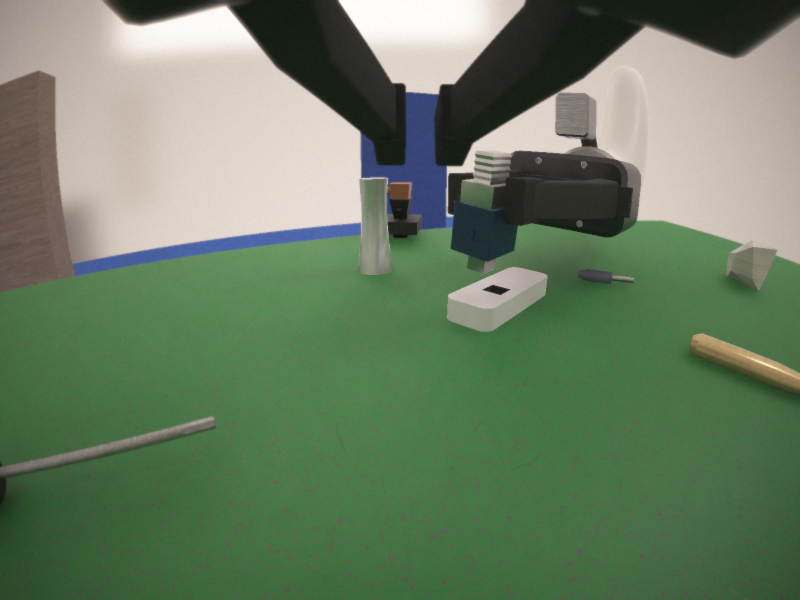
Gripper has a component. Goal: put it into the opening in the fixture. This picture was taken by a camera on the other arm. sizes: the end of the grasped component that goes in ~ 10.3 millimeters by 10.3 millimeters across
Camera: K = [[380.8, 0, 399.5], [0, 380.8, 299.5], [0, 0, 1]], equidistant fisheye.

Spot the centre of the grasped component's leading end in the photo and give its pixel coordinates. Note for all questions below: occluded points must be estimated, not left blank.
[480, 269]

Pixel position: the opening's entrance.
[496, 289]

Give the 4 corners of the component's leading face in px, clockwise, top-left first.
[467, 268], [478, 264], [493, 269], [483, 274]

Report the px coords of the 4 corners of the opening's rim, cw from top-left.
[481, 289], [492, 284], [510, 289], [500, 295]

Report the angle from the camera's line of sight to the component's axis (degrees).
68°

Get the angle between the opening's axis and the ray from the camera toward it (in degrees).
71°

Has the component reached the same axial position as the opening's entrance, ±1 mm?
No

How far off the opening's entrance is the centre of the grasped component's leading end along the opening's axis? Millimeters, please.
12.3 mm

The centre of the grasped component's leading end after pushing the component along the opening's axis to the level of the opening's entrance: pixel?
[479, 291]

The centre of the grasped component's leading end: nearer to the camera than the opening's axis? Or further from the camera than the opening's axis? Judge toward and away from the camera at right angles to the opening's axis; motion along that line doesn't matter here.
Nearer

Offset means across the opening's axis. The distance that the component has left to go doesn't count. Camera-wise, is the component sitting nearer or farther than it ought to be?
nearer

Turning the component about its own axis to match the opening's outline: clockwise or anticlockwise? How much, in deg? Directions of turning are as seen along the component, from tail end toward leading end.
Anticlockwise, 2°

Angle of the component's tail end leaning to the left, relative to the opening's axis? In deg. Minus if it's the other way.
-4

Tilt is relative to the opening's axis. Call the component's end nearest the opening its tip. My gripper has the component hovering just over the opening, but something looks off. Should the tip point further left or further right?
Further right.

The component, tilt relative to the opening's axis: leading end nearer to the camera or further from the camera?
Further

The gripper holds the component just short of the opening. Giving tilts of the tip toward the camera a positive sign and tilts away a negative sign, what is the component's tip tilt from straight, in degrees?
-5°
